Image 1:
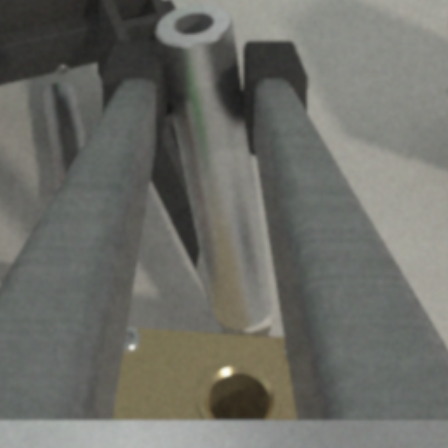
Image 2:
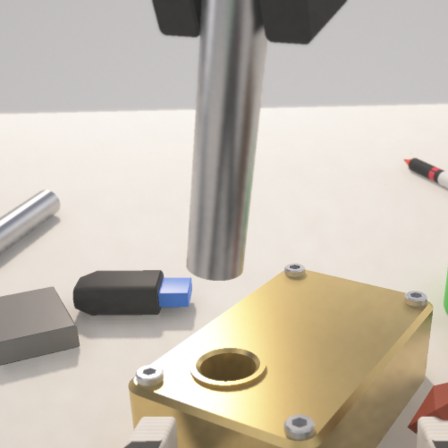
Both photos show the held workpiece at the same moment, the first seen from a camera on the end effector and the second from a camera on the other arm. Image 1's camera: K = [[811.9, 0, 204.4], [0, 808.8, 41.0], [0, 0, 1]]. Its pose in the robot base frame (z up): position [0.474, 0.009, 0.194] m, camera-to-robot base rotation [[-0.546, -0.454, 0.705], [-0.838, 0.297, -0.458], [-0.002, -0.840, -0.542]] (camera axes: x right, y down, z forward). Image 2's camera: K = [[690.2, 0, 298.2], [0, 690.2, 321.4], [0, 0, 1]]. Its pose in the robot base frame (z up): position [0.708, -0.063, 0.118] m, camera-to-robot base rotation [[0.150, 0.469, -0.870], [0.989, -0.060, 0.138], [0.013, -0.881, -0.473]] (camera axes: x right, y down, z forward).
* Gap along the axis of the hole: 27.5 mm
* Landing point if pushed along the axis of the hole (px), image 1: (239, 383)
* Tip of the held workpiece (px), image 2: (214, 267)
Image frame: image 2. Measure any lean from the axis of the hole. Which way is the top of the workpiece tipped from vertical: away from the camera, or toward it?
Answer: toward
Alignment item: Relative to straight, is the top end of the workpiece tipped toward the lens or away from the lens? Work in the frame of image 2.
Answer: The top end is tipped 4.0° toward the lens.
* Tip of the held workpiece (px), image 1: (242, 303)
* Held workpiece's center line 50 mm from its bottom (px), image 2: (234, 30)
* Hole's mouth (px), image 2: (227, 363)
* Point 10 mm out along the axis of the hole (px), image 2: (226, 328)
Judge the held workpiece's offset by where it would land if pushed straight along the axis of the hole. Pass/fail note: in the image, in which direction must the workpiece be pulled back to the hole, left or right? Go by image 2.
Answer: Right
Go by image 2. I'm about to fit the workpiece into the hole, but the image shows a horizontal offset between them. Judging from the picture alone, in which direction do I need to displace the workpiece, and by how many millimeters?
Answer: Right, 2.0 mm.
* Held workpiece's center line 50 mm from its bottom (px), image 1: (210, 119)
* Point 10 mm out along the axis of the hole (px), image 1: (240, 370)
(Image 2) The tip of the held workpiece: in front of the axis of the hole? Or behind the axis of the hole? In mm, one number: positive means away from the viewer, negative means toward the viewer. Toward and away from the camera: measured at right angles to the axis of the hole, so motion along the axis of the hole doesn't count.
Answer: -3.0
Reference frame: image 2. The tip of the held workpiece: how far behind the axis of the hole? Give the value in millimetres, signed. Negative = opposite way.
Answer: -3.0
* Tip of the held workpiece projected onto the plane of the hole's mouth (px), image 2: (220, 370)
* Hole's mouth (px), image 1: (239, 397)
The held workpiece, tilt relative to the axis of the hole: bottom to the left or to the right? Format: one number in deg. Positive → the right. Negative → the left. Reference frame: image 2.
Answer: -6.7
